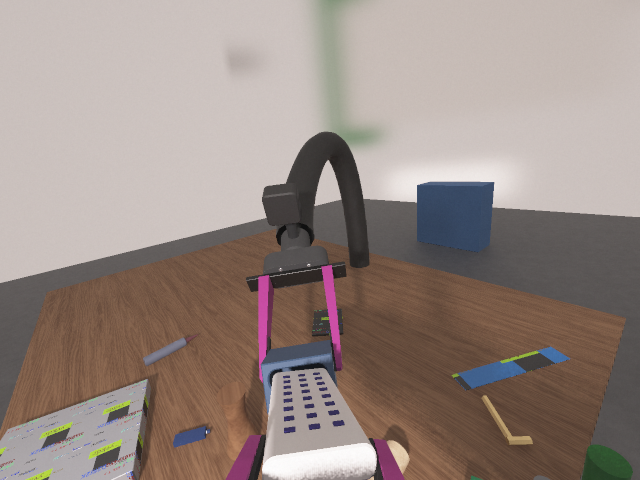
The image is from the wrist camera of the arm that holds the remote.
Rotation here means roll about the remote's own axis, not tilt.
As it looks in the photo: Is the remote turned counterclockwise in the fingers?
Yes
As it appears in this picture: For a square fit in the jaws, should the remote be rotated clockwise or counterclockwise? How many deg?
Clockwise, 6°
